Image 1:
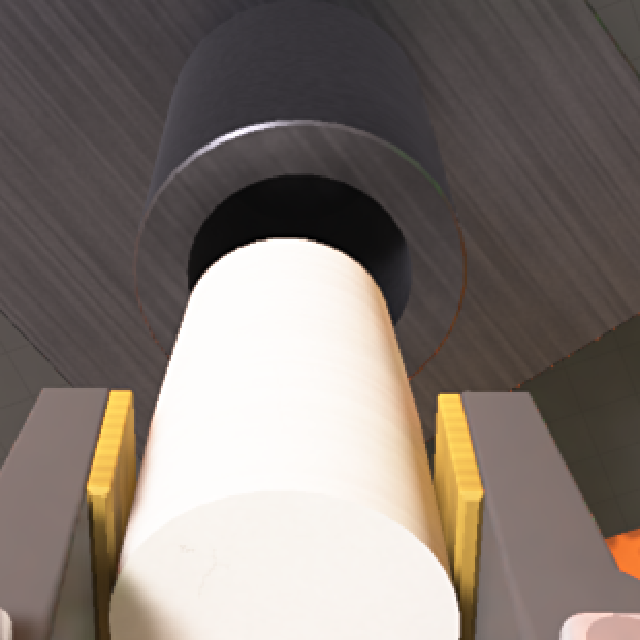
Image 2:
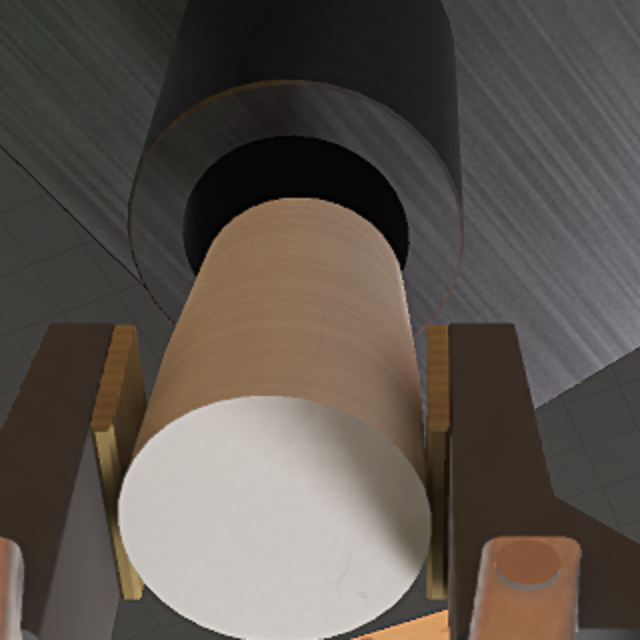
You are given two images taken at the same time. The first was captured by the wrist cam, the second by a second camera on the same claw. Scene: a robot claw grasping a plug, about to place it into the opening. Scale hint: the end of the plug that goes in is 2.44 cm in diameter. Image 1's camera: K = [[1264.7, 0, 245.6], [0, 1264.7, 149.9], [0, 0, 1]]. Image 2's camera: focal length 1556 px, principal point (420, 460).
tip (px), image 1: (287, 328)
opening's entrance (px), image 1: (299, 276)
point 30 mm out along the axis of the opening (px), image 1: (301, 438)
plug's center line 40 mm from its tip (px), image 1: (283, 626)
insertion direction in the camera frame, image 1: [0.03, -0.38, 0.92]
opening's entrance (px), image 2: (296, 239)
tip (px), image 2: (302, 289)
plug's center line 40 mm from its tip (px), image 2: (275, 525)
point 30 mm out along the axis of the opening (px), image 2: (277, 399)
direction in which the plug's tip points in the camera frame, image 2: [-0.01, -0.58, 0.82]
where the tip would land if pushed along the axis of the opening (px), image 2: (308, 237)
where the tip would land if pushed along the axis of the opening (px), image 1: (287, 278)
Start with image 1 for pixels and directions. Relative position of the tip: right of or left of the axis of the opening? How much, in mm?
left, 1.3 mm
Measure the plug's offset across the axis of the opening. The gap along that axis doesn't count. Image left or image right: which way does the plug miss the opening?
Image left
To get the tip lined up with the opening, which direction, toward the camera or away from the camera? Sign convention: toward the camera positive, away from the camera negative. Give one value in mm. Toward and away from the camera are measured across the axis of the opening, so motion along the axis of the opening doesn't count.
+0.2
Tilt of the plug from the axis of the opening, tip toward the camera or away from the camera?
toward
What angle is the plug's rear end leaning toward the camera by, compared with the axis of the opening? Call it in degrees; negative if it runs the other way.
-3
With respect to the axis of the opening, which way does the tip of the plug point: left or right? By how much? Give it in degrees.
0 degrees
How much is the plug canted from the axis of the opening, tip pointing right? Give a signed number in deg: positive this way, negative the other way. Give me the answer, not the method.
0
